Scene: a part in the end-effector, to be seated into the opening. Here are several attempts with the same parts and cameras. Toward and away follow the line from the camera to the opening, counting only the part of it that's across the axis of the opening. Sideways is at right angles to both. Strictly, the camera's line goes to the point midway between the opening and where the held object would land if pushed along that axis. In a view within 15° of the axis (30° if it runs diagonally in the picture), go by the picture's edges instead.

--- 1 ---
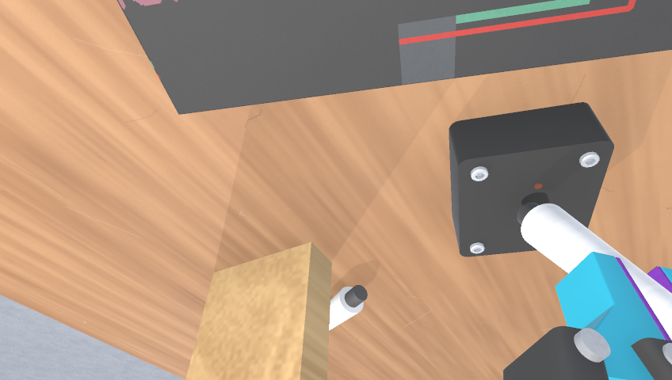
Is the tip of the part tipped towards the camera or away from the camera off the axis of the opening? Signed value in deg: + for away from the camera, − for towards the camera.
18.8
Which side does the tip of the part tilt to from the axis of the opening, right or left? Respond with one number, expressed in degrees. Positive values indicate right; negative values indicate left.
-19.9
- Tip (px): x=528, y=213
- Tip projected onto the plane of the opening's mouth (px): x=524, y=203

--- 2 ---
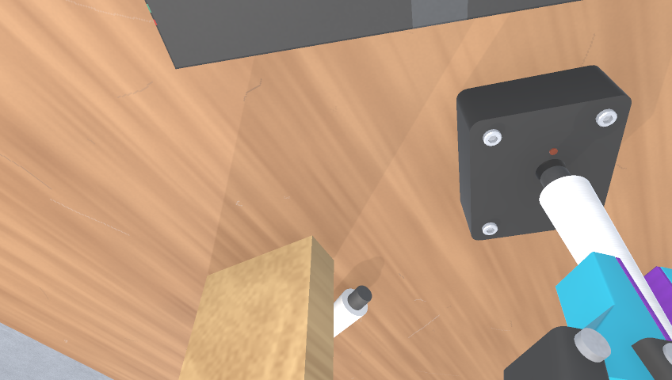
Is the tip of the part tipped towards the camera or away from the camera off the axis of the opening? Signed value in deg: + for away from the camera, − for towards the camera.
0.1
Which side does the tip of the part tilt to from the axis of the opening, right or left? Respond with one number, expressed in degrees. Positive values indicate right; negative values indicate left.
0.0
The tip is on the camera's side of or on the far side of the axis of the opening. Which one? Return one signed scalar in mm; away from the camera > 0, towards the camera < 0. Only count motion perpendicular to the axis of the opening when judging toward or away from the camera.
0.0
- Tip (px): x=553, y=175
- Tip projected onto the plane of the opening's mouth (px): x=550, y=170

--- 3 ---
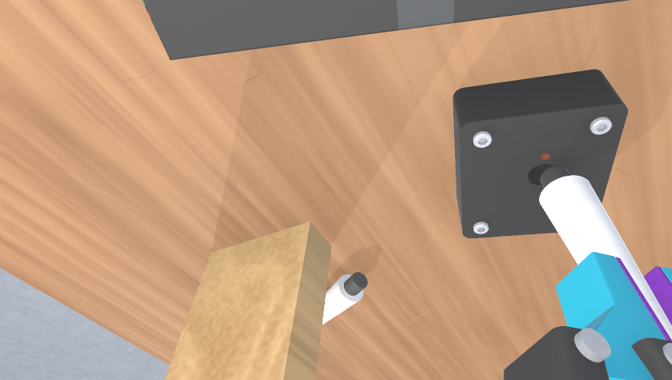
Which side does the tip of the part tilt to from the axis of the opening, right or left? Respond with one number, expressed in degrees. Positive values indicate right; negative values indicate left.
-5.8
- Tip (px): x=553, y=175
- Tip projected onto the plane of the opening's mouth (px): x=553, y=174

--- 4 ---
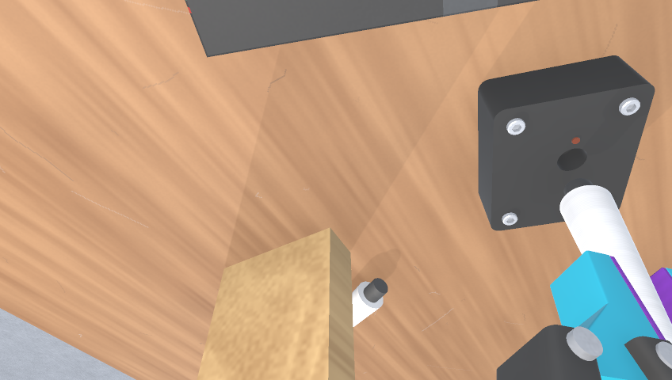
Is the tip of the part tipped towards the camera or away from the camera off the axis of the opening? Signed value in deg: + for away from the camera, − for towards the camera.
11.0
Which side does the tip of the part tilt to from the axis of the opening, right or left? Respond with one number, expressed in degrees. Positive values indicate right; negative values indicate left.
3.9
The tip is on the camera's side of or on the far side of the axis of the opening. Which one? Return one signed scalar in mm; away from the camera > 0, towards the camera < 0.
4.8
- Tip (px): x=578, y=188
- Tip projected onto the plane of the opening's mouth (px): x=569, y=174

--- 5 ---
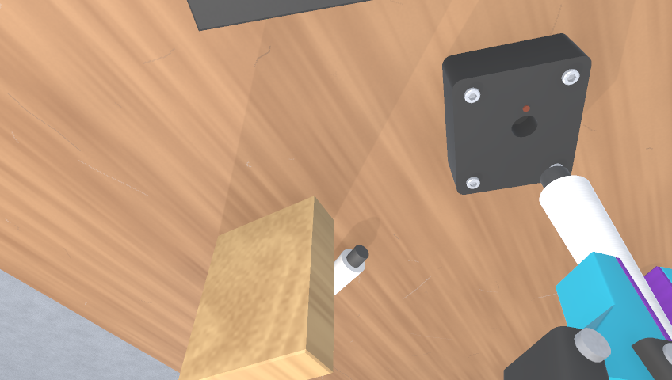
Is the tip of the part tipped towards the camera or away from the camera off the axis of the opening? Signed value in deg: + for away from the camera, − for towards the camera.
0.0
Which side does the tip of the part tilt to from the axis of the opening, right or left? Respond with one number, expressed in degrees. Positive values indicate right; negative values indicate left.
0.0
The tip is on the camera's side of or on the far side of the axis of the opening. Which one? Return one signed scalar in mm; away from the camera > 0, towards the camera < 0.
0.0
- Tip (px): x=553, y=175
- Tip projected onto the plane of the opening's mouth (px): x=524, y=126

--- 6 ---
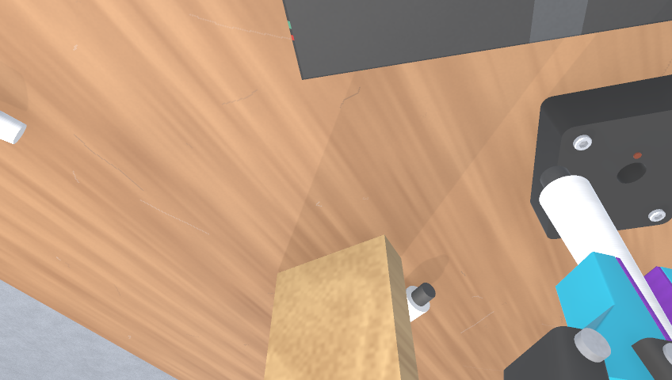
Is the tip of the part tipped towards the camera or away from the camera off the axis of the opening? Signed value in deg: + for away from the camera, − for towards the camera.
0.0
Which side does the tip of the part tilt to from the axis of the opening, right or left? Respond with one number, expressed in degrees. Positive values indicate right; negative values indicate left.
0.0
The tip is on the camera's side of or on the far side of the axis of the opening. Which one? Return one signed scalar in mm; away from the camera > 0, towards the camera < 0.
-22.7
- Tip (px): x=553, y=175
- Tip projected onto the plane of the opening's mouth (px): x=543, y=158

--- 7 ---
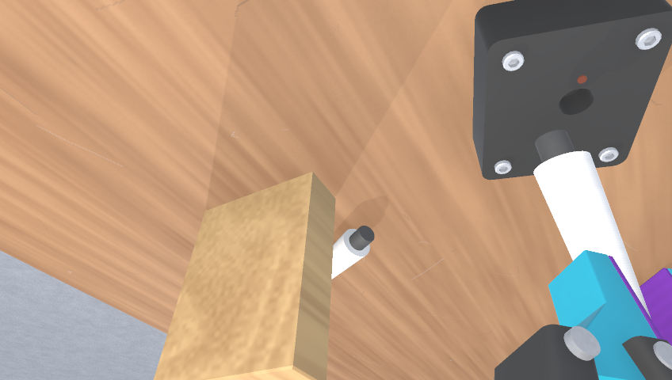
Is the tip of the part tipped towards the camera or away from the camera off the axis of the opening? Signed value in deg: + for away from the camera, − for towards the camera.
-20.8
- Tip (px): x=550, y=137
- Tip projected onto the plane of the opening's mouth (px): x=541, y=116
